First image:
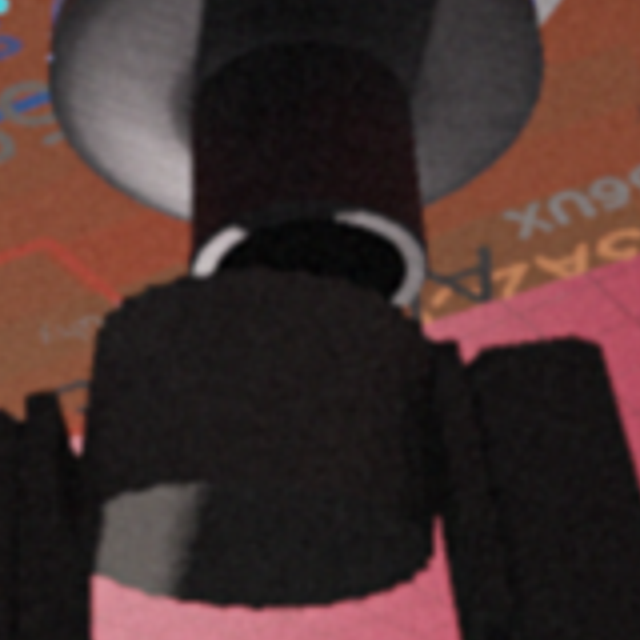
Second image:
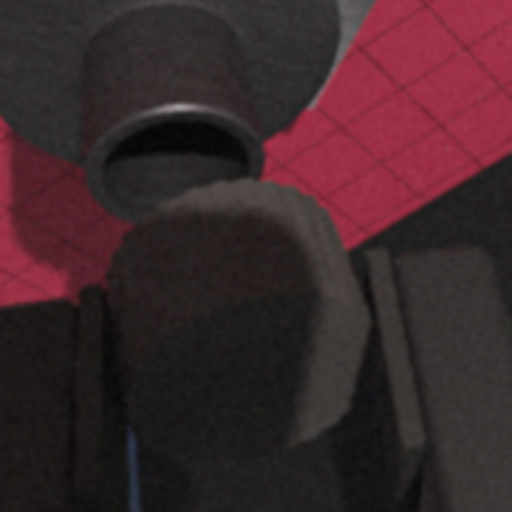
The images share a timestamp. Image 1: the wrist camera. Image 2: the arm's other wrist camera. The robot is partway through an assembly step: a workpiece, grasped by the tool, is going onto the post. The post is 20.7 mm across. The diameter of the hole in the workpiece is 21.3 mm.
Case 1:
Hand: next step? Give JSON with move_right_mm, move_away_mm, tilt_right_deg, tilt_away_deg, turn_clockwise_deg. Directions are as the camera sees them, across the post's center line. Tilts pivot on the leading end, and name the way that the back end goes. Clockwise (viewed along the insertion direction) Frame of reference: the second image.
{"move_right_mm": -3.9, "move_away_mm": -5.3, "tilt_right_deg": -5, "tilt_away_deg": 4, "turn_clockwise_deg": 0}
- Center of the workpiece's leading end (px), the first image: x=265, y=352
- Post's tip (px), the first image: x=310, y=276
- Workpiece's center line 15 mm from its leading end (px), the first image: x=253, y=539
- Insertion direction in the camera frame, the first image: [-0.08, -0.74, 0.66]
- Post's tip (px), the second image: x=177, y=172
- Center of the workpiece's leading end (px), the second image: x=225, y=267
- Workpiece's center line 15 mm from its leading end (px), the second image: x=255, y=376
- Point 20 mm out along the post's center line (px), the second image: x=194, y=317
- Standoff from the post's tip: 10 mm
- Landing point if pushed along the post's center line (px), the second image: x=214, y=196
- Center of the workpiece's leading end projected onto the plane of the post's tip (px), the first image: x=261, y=244
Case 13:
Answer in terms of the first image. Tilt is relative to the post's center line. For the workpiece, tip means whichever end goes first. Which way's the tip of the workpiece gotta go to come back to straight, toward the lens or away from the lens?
Away
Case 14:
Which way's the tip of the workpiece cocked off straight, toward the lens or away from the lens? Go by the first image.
Toward
